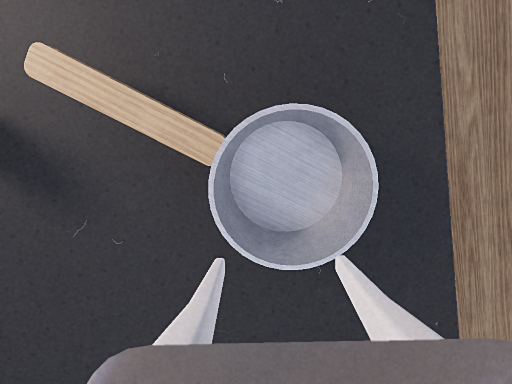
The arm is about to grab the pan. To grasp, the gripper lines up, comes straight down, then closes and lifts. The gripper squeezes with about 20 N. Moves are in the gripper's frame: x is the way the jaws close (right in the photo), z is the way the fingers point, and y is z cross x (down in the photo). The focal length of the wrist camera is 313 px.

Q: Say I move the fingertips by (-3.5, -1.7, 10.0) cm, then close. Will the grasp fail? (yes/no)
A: no

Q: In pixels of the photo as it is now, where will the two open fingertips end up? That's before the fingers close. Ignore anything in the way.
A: (189, 187) and (256, 186)

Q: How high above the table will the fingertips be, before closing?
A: 2.3 cm
